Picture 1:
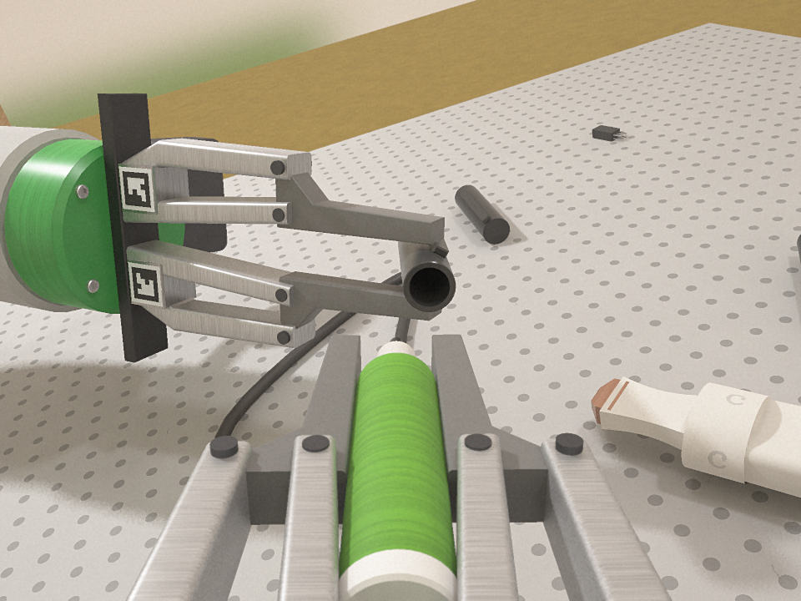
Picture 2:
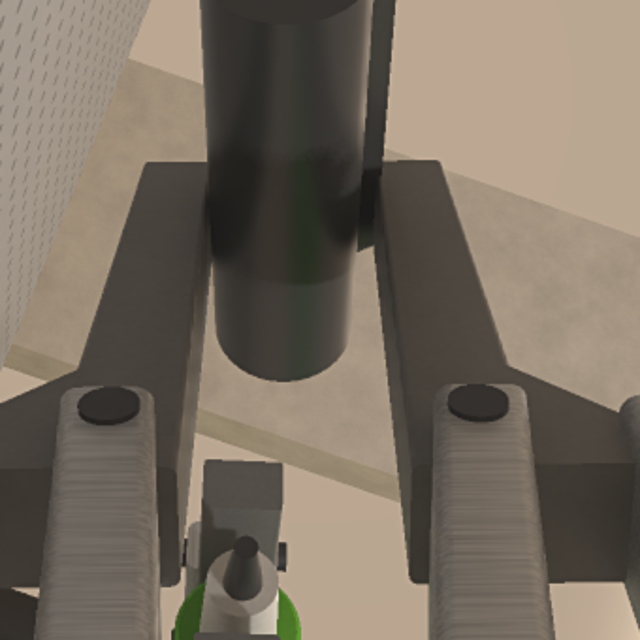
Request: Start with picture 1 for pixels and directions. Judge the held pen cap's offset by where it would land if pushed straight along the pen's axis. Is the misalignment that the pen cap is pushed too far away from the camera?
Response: No

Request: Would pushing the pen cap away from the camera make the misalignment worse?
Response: No

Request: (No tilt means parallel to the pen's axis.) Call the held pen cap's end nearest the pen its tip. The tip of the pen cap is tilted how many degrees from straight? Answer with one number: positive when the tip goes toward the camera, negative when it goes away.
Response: +3.2°

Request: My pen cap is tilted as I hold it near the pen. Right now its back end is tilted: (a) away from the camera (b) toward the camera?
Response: a

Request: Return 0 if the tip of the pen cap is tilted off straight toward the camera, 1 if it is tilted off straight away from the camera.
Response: 0

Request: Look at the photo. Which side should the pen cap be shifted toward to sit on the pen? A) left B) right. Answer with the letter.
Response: A

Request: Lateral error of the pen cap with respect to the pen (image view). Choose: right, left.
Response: Right

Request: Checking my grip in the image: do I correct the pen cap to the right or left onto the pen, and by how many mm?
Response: Left, 9.7 mm
